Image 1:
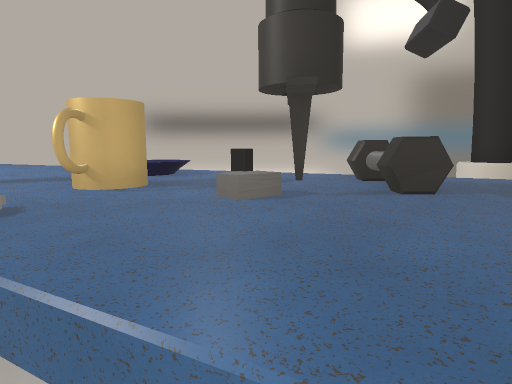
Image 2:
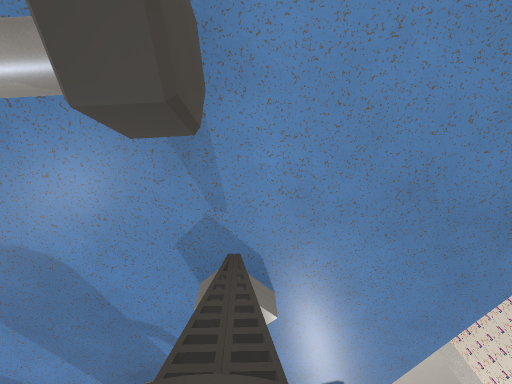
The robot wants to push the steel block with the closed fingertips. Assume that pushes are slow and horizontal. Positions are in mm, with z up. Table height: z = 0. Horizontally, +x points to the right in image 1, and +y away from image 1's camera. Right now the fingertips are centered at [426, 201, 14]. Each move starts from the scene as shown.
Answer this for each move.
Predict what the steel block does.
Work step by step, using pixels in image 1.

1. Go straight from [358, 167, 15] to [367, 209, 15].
Center of mass: [249, 184]
Path: [218, 183] to [232, 178]
Looking along the push, its line passes 16 mm left of the center of mass.
Pushing on the left turns it clockwise.
Answer: It slides, and turns clockwise by about 35° (seen from above).

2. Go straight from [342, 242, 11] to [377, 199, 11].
Center of mass: [249, 184]
Path: [210, 179] to [243, 183]
Looking along the push, its line passes 7 mm right of the center of mass.
Pushing on the right turns it counterclockwise.
Answer: It slides, and turns counterclockwise by about 40° (seen from above).

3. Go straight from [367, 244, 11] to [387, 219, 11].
Center of mass: [249, 184]
Path: [234, 179] to [254, 182]
Looking along the push, its line passes 13 mm left of the center of mass.
Pushing on the left turns it clockwise.
Answer: It slides, and turns clockwise by about 25° (seen from above).

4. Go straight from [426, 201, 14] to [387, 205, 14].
Center of mass: [249, 184]
Path: [298, 179] to [255, 179]
Looking along the push, its line passes 1 mm right of the center of mass.
The fingertip meets that side 45° from head-on, so it slides along it, and the force ends up right of the center of mass.
That turns it counterclockwise.
Answer: It slides, and turns counterclockwise by about 10° (seen from above).

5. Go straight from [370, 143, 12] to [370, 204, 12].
Center of mass: [249, 184]
Path: [230, 191] to [235, 182]
Looking along the push, its line passes 12 mm left of the center of mass.
Pushing on the left turns it clockwise.
Answer: It slides, and turns clockwise by about 25° (seen from above).

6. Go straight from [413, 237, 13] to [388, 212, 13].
Center of mass: [249, 184]
Path: [281, 178] to [256, 180]
The line of the push goes through the center of mass.
That leaves almost no lever to turn it.
Answer: It slides along with almost no turn.

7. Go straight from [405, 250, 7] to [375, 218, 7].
Center of mass: [249, 184]
Path: [272, 182] to [242, 186]
Looking along the push, its line passes 13 mm right of the center of mass.
Pushing on the right turns it counterclockwise.
Answer: It slides, and turns counterclockwise by about 30° (seen from above).

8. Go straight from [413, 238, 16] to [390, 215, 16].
Center of mass: [249, 184]
Path: [280, 175] to [258, 177]
Looking along the push, its line passes 1 mm right of the center of mass.
That leaves almost no lever to turn it.
Answer: It slides along with almost no turn.
